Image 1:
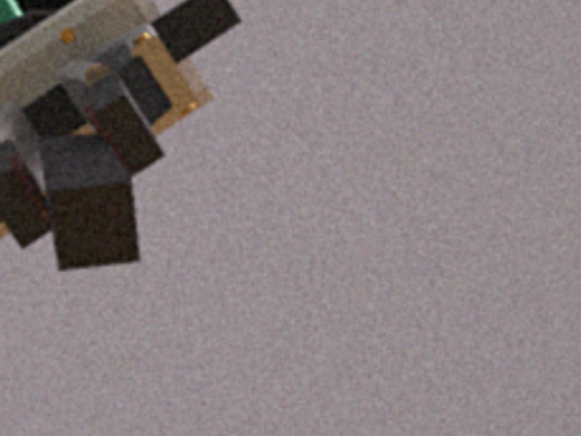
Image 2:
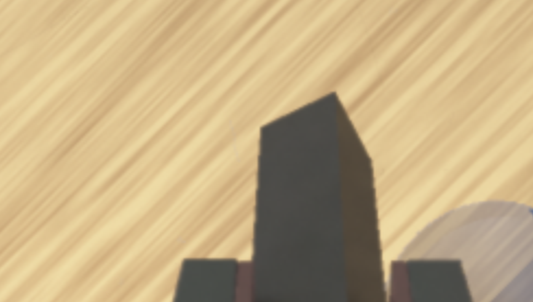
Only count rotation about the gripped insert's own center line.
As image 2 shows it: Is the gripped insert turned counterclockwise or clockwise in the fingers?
counterclockwise

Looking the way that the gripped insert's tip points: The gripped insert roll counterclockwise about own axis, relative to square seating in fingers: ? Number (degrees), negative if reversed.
27.3
